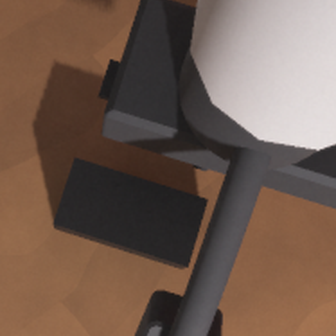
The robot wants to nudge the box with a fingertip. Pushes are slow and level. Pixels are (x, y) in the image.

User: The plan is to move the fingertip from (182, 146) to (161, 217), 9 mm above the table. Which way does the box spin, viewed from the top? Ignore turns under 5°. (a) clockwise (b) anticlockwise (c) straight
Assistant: a
